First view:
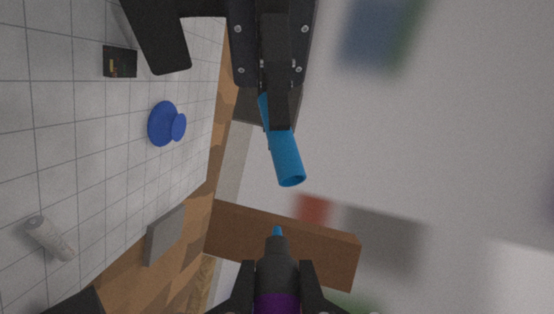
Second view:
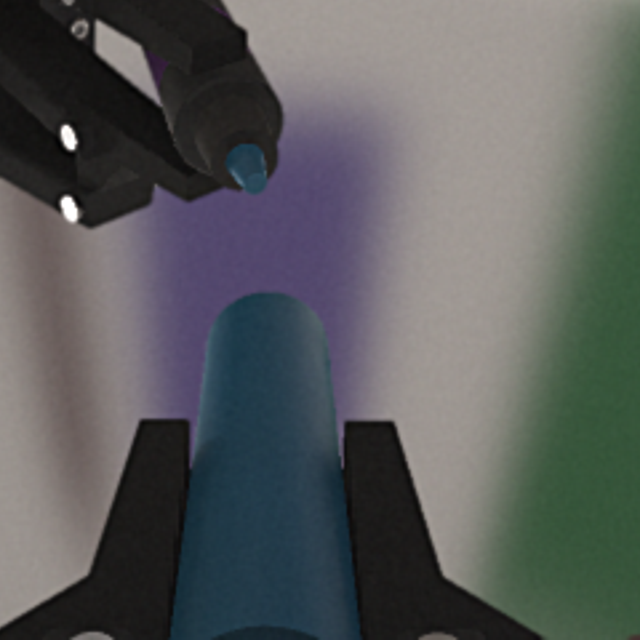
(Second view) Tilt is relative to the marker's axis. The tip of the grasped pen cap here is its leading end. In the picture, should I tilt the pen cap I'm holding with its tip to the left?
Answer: Yes

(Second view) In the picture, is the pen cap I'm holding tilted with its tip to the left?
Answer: No

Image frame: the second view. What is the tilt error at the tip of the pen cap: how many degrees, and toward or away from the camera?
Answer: 18° away from the camera

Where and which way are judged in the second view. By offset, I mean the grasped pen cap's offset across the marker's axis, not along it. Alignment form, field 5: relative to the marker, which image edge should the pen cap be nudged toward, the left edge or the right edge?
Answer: Right edge

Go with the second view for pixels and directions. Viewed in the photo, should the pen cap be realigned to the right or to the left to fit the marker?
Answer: Right

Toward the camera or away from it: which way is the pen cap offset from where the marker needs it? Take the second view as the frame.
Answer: Away

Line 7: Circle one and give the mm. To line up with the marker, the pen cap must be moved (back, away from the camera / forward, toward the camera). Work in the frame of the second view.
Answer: Forward, toward the camera, 6.1 mm
